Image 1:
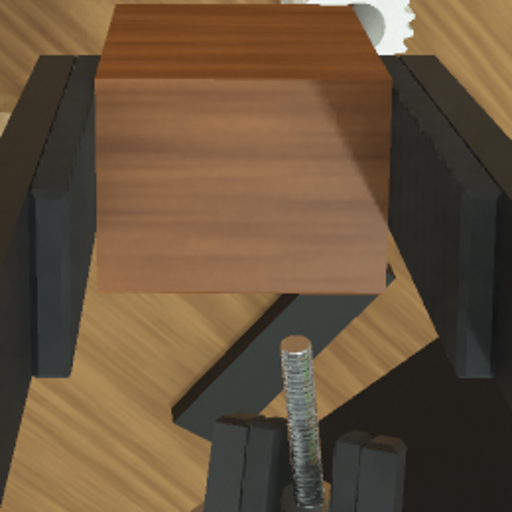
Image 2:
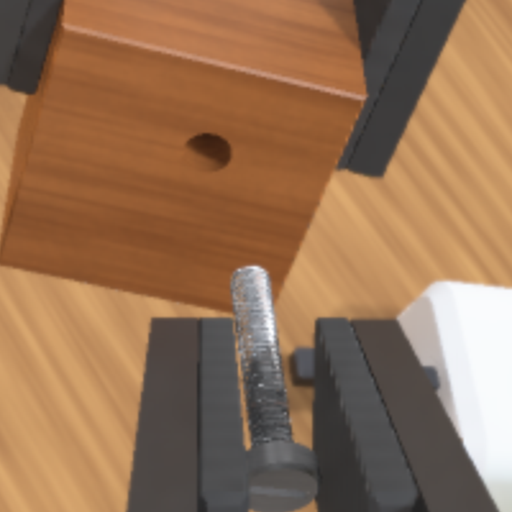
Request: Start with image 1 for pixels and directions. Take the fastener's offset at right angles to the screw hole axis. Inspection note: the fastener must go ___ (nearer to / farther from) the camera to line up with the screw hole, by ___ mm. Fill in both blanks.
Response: Nearer to, 2.8 mm

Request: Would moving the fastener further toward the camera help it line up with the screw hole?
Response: Yes

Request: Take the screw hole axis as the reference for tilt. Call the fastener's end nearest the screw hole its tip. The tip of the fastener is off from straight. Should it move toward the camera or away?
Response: away

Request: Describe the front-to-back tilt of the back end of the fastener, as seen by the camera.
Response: Leaning away from the camera

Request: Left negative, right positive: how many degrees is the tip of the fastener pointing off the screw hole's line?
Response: -5°

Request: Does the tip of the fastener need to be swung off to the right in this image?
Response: Yes.

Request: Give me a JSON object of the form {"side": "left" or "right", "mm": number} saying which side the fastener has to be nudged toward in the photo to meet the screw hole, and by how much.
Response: {"side": "left", "mm": 3.8}

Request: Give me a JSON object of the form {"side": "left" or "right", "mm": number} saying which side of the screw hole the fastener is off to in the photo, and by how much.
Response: {"side": "right", "mm": 3.8}
